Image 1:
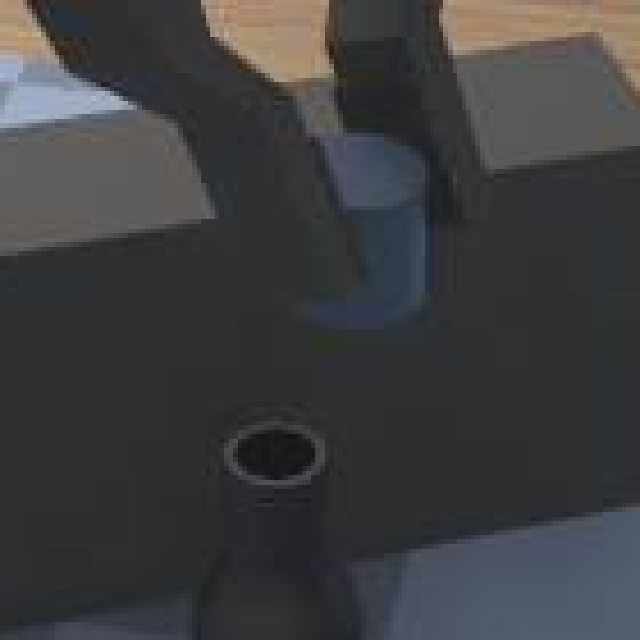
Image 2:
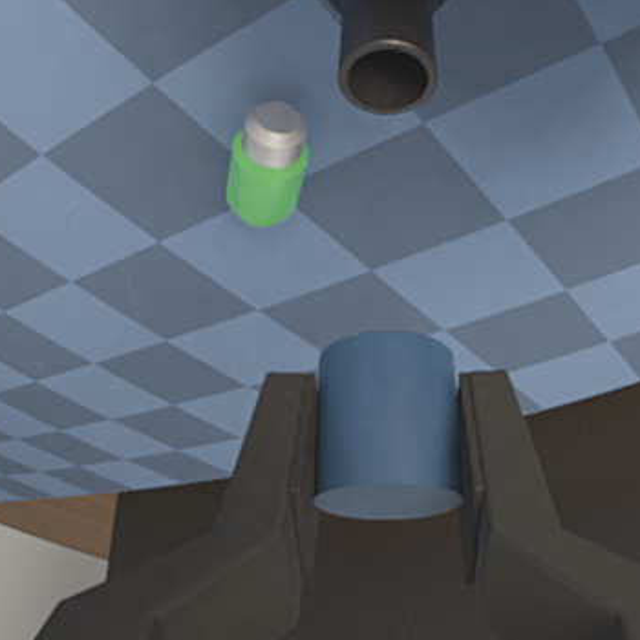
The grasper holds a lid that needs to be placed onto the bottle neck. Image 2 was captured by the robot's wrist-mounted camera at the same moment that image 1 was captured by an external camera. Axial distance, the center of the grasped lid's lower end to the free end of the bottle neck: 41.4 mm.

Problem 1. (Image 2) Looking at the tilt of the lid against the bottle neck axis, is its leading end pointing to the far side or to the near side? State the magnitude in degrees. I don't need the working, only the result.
1 degree to the near side
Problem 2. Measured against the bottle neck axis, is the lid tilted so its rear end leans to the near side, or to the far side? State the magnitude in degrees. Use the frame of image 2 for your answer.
1 degree to the far side
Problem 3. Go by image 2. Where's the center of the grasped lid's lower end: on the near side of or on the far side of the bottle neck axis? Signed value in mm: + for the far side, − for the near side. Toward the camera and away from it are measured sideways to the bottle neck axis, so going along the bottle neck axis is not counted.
18.4
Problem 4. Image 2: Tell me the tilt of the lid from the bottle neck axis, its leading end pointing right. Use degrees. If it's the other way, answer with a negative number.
0
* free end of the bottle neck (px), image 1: (275, 453)
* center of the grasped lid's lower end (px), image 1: (355, 292)
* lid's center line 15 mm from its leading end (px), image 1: (357, 209)
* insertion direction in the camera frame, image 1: [-0.02, 0.78, 0.63]
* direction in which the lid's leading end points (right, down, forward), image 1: [-0.03, 0.77, 0.63]
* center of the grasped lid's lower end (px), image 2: (386, 360)
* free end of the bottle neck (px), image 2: (387, 80)
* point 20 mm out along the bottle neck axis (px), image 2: (388, 171)
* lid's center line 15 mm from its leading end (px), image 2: (387, 455)
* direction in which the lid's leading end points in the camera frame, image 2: [-0.01, -0.73, 0.68]
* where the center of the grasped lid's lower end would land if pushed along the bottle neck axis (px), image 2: (385, 155)
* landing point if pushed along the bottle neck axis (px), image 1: (355, 504)
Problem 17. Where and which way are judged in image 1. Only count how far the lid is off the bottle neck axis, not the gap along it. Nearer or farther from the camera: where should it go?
farther
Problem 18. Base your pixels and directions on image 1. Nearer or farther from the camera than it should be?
nearer
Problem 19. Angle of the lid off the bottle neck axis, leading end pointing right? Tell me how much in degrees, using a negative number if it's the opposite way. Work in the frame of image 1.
-1
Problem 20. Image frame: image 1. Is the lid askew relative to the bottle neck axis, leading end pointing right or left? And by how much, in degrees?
1 degree left
